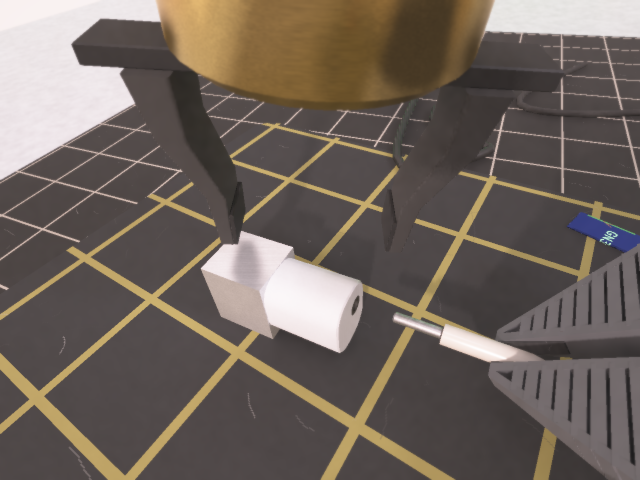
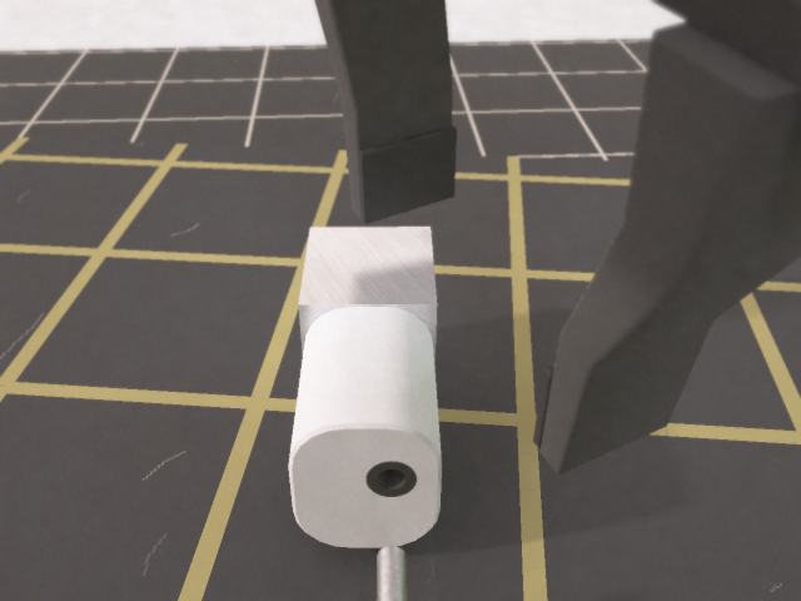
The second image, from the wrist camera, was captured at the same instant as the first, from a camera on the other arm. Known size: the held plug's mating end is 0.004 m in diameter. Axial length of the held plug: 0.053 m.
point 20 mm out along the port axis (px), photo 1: (405, 323)
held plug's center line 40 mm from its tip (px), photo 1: (509, 357)
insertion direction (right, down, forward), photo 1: [-0.89, -0.27, 0.38]
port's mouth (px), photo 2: (391, 479)
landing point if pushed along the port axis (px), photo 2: (391, 472)
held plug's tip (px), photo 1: (393, 316)
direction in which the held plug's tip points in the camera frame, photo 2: [-0.01, -0.57, 0.82]
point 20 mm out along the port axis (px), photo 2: (392, 586)
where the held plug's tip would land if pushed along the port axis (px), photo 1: (355, 302)
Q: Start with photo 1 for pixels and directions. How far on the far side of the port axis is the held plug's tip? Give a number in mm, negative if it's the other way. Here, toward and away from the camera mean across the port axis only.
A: -1.3
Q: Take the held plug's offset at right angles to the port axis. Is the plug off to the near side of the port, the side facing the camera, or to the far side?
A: near
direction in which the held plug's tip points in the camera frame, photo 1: [-0.89, -0.27, 0.38]
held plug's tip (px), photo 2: (391, 552)
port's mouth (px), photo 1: (355, 305)
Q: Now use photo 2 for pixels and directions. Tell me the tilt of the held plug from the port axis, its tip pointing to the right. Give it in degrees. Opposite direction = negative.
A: 0
